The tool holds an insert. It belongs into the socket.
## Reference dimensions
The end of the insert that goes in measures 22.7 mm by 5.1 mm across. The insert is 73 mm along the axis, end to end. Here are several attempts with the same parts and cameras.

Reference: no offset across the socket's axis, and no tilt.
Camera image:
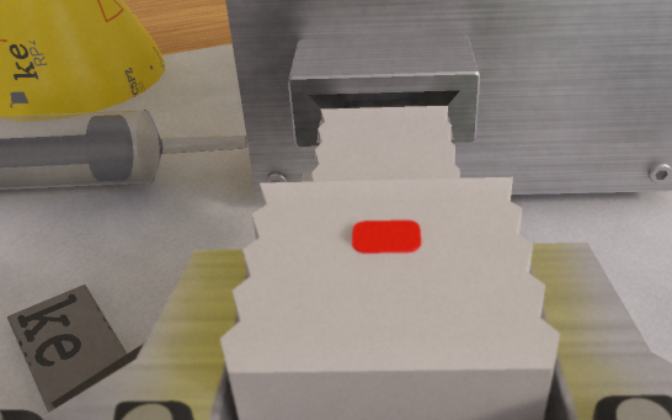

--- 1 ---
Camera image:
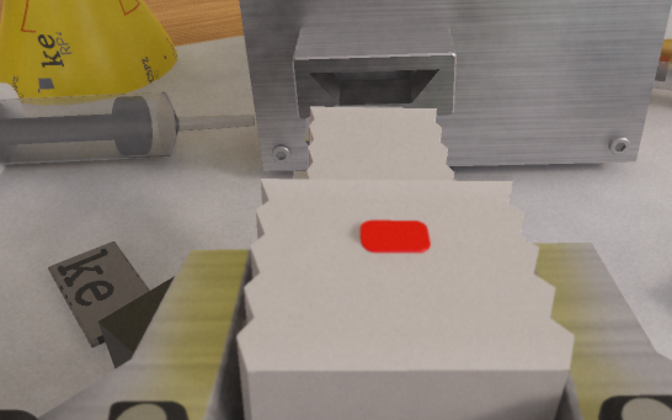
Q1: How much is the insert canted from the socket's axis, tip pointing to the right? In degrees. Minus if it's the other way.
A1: -3.2
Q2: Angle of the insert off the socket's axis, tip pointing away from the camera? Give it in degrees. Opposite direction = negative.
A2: 0.1
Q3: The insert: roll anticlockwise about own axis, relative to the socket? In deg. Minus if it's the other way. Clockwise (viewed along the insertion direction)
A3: -4.3
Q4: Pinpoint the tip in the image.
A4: (368,112)

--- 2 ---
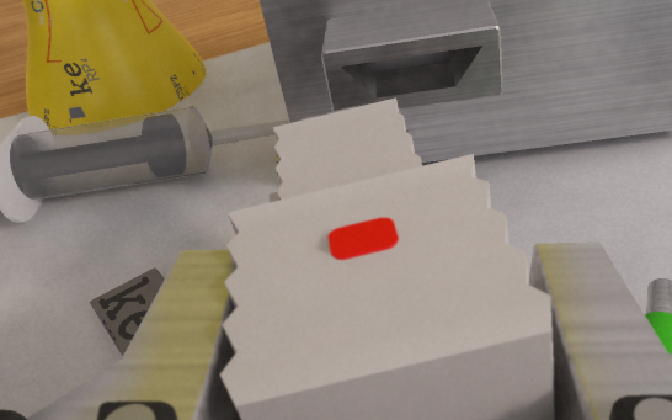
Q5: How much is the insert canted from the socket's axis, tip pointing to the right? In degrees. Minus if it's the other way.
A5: -8.7
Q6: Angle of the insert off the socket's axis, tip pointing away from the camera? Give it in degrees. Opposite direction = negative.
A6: 0.8
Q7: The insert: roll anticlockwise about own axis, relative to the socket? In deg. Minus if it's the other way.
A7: 1.8
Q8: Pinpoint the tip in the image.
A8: (336,117)

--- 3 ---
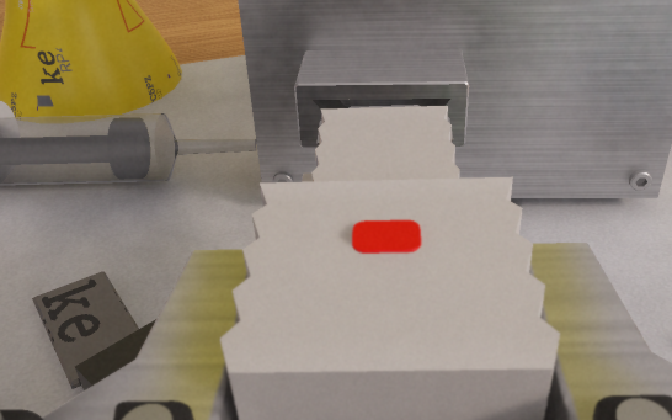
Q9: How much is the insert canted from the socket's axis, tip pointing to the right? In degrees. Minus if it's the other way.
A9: -1.4
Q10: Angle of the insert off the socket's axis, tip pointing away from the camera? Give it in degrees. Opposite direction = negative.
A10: -1.3
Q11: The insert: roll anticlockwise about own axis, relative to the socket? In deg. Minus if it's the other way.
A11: 0.5
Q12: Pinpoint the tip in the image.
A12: (384,112)

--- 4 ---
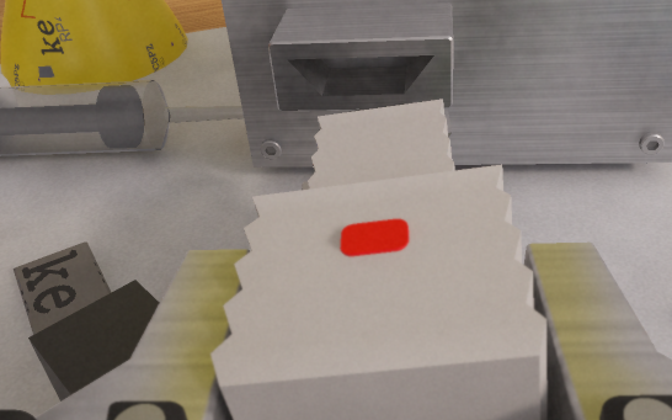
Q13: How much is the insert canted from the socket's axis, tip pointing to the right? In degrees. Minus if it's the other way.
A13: -4.1
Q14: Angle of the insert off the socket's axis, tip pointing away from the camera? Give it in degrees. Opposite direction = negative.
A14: 1.5
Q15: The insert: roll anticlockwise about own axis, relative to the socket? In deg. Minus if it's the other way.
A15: 5.2
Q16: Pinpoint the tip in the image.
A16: (384,112)
